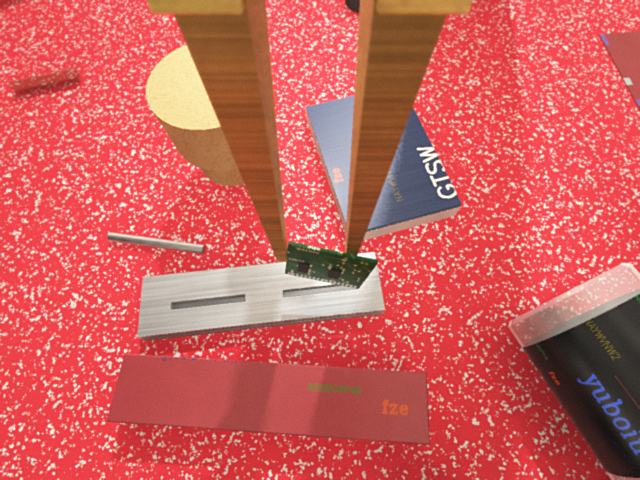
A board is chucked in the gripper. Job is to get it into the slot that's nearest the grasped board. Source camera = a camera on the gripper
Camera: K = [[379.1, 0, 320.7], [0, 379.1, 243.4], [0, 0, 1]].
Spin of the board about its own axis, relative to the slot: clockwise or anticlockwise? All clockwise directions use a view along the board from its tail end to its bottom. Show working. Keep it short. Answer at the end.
Across its bottom, its midline runs from (285, 272) to (359, 287)
Matched to the slot, that would run from (284, 282) to (358, 277)
So it's rolled about 16° clockwise
=> clockwise

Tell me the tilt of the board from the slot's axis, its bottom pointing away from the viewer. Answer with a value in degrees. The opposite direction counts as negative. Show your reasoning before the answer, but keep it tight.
Bottom at (322, 280)
30 mm back along its center line: (331, 257)
If it were straight, that would be at (320, 256)
The difference has a component of 1.1 px toward the viewer
At about 2.28 px/mm, that's 1.1 / 2.28 = 0.5 mm
Its tail end leans asin(0.5 / 30) = 1° that way, so its bottom points away from the viewer
=> 1

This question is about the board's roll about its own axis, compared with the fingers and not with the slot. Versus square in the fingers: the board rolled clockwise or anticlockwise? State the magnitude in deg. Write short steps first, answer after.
Across its bottom, its midline runs from (285, 272) to (359, 287)
Square in the fingers, that would run from (284, 278) to (359, 281)
So it's rolled about 10° clockwise
=> 10° clockwise

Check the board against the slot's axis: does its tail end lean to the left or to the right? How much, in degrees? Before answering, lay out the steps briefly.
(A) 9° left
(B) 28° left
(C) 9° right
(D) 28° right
Bottom at (322, 280)
30 mm back along its center line: (331, 257)
If it were straight, that would be at (320, 256)
The difference has a component of 11.2 px to the right
At about 2.45 px/mm, that's 11.2 / 2.45 = 4.6 mm
Its tail end leans asin(4.6 / 30) = 9° that way, so its bottom points to the left
=> C

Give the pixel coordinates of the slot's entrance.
(319, 289)

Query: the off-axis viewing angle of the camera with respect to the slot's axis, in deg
17

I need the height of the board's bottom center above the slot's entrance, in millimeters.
16.6

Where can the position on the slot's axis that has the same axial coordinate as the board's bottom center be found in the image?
(318, 279)

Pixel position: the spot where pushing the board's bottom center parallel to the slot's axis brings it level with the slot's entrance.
(322, 290)
